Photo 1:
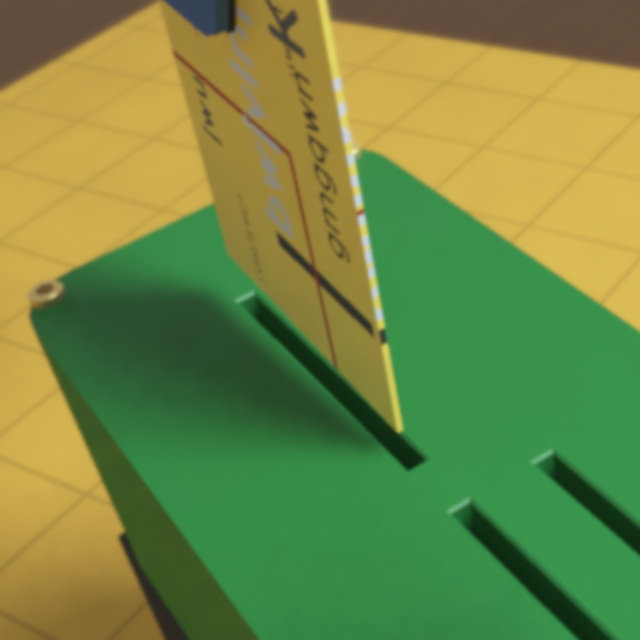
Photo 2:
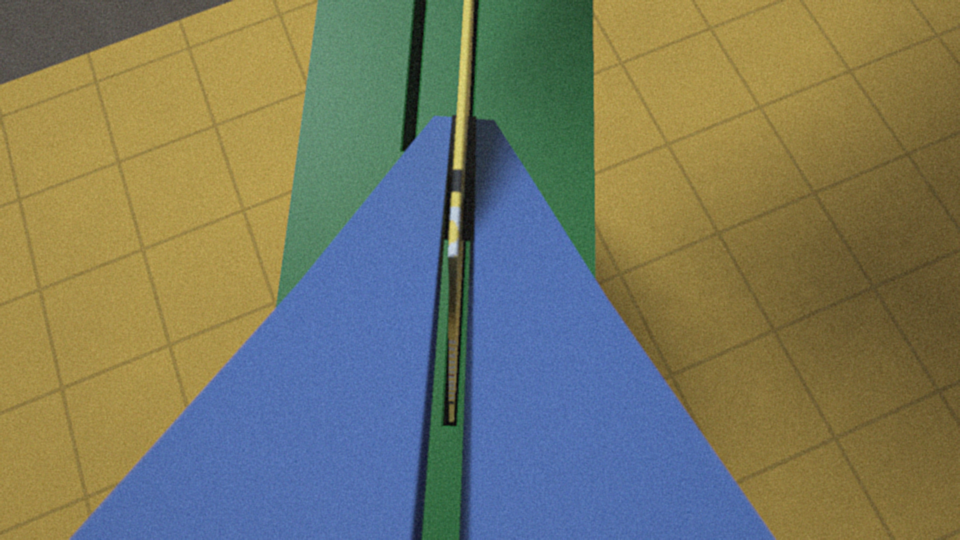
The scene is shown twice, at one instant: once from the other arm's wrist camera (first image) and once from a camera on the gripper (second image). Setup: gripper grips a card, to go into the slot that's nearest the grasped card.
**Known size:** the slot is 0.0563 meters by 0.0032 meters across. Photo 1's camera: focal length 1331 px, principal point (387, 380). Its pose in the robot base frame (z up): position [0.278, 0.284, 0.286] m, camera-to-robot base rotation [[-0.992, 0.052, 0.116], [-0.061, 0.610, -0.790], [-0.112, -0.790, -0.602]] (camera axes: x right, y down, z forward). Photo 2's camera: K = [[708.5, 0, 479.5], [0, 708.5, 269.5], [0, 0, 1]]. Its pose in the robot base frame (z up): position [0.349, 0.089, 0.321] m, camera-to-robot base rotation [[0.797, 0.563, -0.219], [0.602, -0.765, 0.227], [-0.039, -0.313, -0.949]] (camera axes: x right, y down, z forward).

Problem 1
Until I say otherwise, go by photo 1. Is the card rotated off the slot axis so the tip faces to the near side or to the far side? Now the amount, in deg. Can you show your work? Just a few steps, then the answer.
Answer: If it were straight, the card would be seen about 54° from end-on
It's seen about 49° from end-on
Its tail end leans 54 - 49 = 5° to the near side, so its tip points to the far side
Final answer: 5 degrees to the far side
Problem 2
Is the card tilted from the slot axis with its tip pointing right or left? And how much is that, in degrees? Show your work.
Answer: Tip at (308, 335)
50 mm back along its center line: (241, 51)
If it were straight, that would be at (224, 42)
The difference has a component of 14.5 px right
At about 7.62 px/mm, that's 14.5 / 7.62 = 1.9 mm
Its tail end leans asin(1.9 / 50) = 2° that way, so its tip points left
Final answer: 2 degrees left
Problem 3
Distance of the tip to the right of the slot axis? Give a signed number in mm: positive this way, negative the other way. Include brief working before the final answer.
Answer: Tip at (308, 335), slot at (323, 372)
Gap along the axis ≈ 7.0 mm
Pushed straight in, it lands at (317, 369)
Its miss has a component of 4.2 px left
Scale that way ≈ 6.3 px/mm
Offset = 4.2 / 6.3 = 0.7 mm
Final answer: -0.7
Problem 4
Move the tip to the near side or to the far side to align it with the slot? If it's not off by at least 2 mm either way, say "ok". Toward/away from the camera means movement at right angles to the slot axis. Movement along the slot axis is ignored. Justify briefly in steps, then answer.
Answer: Photo 1: tip at (308, 335), slot at (323, 372)
Photo 2: tip at (458, 301), slot at (456, 304)
Let g be the gap along the axis, d the offset away from photo 1's camera, and s the offset to the right in photo 1
s ≈ -0.7 mm
In photo 1 it looks 6.1 mm out along the axis: 0.79 g + 0.62 d = 6.1
In photo 2 it looks 0.7 mm out along the axis: 0.26 g - 0.91 d + 0.32 s = 0.7
Solving: g = 7.0 mm, d = 1.0 mm
Final answer: ok
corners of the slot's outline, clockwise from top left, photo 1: (237, 300), (253, 292), (426, 458), (407, 469)
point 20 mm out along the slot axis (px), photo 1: (294, 270)
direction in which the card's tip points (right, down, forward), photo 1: [0.13, 0.72, 0.68]
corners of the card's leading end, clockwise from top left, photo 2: (461, 201), (465, 201), (454, 415), (449, 414)
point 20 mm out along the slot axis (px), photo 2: (458, 279)
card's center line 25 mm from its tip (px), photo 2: (459, 256)
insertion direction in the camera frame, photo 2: [-0.05, 0.31, 0.95]
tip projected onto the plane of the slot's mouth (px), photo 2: (457, 309)
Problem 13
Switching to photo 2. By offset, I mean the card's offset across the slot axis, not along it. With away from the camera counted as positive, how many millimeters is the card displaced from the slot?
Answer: -1.2 mm
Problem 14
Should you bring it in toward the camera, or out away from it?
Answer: Out away from it
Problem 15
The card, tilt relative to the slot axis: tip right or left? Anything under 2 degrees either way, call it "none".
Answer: none
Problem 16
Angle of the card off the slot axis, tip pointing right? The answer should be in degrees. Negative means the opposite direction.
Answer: 1
